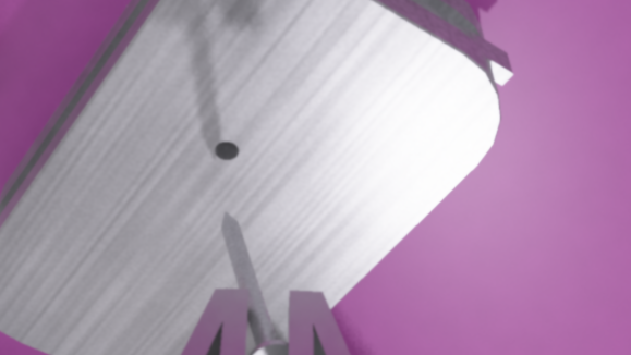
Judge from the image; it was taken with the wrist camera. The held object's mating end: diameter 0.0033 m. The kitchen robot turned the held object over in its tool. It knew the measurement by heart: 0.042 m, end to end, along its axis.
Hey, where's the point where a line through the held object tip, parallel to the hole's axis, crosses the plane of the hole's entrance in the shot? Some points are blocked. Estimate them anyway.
(228,184)

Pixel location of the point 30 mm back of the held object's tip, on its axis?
(257,312)

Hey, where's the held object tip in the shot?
(225,212)

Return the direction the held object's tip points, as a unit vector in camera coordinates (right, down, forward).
[-0.22, -0.39, 0.90]

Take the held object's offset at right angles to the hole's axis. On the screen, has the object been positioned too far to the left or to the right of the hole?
It has been positioned too far to the right.

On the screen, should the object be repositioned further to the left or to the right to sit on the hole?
It should be repositioned further to the left.

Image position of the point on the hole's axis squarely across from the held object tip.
(224,178)

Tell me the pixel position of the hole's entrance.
(226,150)

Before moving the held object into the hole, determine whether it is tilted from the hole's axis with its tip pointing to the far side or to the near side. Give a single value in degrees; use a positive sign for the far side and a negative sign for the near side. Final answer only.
13

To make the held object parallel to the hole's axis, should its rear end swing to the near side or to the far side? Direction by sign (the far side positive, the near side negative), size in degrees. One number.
13

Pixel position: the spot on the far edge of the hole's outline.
(225,160)

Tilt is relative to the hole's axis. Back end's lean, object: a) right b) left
a

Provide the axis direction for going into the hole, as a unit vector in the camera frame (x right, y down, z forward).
[0.00, -0.57, 0.82]

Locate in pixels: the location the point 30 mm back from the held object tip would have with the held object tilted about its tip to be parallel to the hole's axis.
(214,345)

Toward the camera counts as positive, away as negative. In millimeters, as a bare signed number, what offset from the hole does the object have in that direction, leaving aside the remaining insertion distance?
-8.0

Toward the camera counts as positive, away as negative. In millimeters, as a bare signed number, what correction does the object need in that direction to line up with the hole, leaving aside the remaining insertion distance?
8.0

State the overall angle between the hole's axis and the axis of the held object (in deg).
17 degrees
